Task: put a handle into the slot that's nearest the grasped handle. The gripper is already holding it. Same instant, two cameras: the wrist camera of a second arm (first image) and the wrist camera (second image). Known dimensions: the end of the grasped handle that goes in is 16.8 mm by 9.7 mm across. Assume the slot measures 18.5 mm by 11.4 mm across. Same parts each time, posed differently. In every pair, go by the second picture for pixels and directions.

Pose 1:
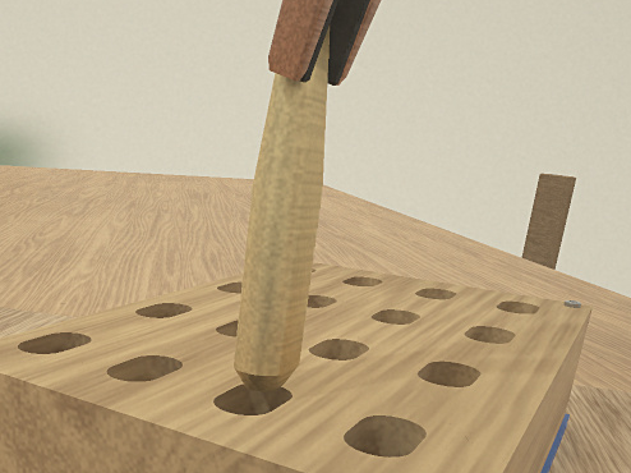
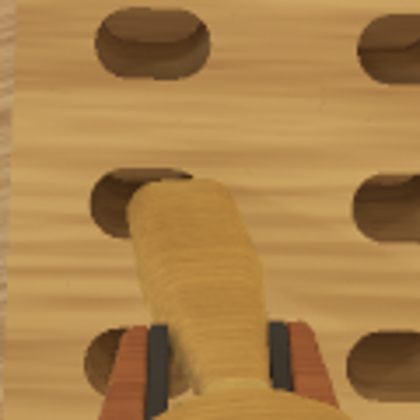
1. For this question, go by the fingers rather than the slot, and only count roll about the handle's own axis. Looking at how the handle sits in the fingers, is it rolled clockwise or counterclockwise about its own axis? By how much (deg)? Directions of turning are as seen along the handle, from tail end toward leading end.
0°
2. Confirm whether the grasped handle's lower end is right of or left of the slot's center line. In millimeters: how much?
Right, 5.0 mm
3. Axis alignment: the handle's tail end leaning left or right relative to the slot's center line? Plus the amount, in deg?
Right, 3°
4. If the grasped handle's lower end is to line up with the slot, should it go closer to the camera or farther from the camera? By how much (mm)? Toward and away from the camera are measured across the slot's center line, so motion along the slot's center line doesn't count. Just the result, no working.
Farther, 0.1 mm

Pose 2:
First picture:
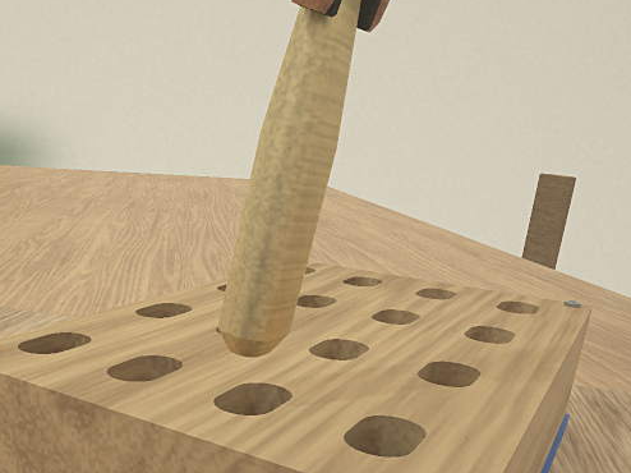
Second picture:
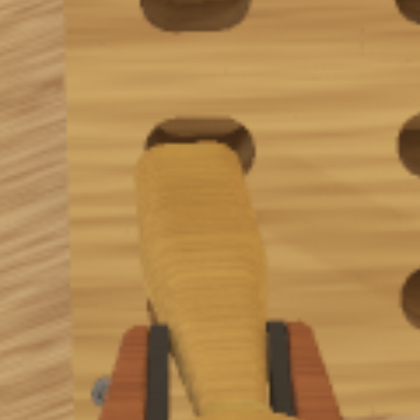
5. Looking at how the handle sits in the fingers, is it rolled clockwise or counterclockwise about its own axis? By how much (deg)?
0°
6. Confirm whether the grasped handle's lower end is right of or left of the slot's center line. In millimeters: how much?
Left, 2.1 mm
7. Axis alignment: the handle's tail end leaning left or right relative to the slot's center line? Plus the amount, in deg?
Right, 5°
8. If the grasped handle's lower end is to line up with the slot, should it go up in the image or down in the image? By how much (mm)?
Down, 0.6 mm

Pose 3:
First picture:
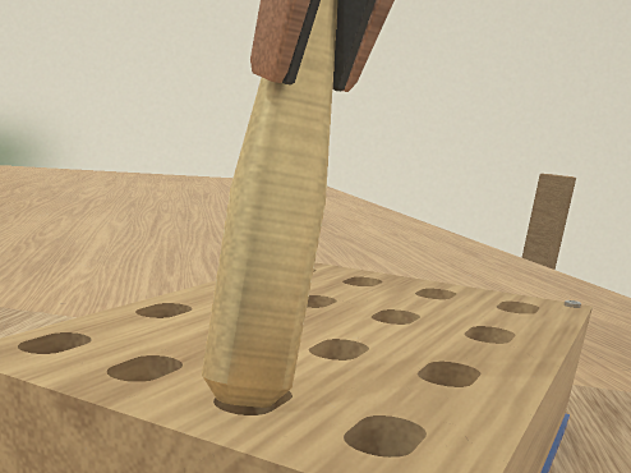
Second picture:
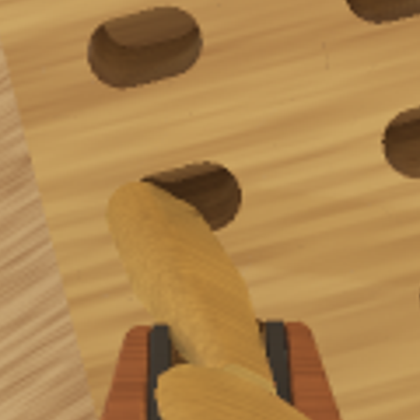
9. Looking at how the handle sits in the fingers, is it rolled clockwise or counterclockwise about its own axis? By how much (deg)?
Clockwise, 31°
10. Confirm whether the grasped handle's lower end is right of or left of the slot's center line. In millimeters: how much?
Left, 4.7 mm
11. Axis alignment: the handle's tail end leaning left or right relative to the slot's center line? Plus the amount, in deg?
Right, 9°
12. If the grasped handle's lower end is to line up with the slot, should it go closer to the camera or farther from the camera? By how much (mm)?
Closer, 2.3 mm

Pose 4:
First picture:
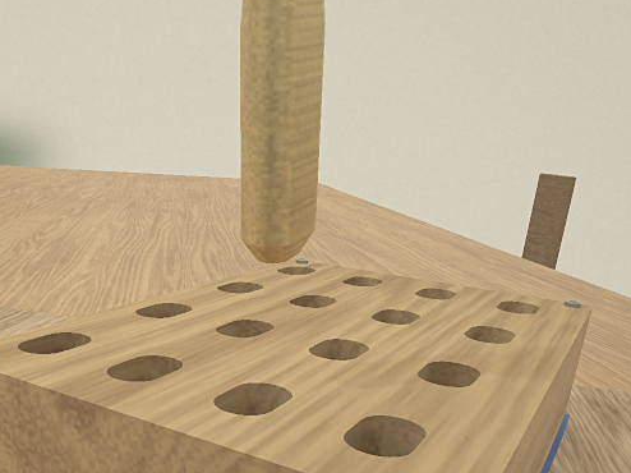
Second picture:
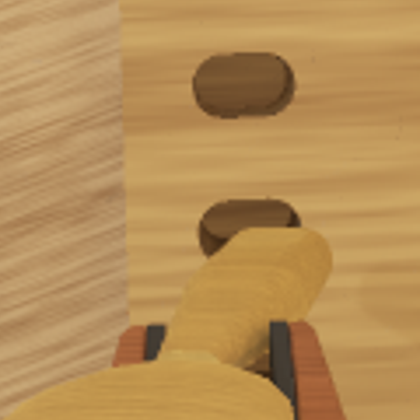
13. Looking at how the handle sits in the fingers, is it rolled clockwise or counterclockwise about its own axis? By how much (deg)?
0°
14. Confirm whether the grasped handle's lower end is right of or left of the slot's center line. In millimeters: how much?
Right, 4.5 mm
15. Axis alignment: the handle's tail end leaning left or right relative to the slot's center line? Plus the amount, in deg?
Left, 11°
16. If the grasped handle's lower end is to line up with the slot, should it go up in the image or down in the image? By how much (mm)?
Down, 0.1 mm
